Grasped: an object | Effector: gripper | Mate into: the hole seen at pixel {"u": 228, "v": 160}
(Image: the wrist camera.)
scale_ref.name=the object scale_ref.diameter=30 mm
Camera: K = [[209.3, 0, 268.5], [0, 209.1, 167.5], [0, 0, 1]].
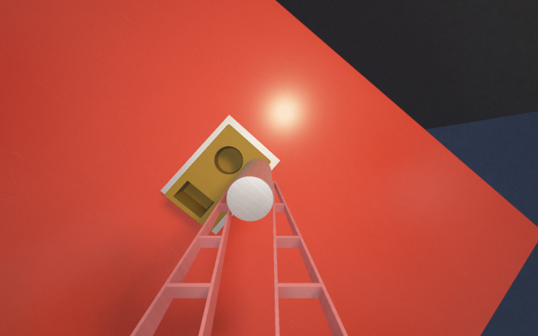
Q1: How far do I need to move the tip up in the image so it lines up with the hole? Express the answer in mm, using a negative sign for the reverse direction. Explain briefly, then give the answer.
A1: Tip at (257, 172), hole at (228, 160)
Gap along the axis ≈ 6.8 mm
Pushed straight in, it lands at (256, 172)
Its miss has a component of 11.9 px down in the image
Scale that way ≈ 0.93 px/mm
Offset = 11.9 / 0.93 = 12.8 mm
Final answer: 12.8
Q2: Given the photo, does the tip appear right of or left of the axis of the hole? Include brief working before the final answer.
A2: Tip at (257, 172), hole at (228, 160)
Gap along the axis ≈ 6.8 mm
Pushed straight in, it lands at (256, 172)
Its miss has a component of 28.0 px right
Scale that way ≈ 0.94 px/mm
Offset = 28.0 / 0.94 = 29.8 mm
Final answer: right
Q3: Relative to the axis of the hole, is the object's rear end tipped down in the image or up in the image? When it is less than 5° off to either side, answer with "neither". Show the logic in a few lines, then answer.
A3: Tip at (257, 172)
50 mm back along its center line: (254, 184)
If it were straight, that would be at (262, 176)
The difference has a component of 8.3 px down in the image
At about 1.21 px/mm, that's 8.3 / 1.21 = 6.9 mm
Its rear end leans asin(6.9 / 50) = 8° that way, so its tip points up in the image
Final answer: down
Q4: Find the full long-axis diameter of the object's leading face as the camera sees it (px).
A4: 28
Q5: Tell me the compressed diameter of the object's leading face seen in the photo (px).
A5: 28
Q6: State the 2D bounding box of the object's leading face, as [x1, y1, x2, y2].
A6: [243, 158, 271, 186]
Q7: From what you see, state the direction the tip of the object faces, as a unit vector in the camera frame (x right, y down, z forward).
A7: [0.00, -0.17, 0.98]
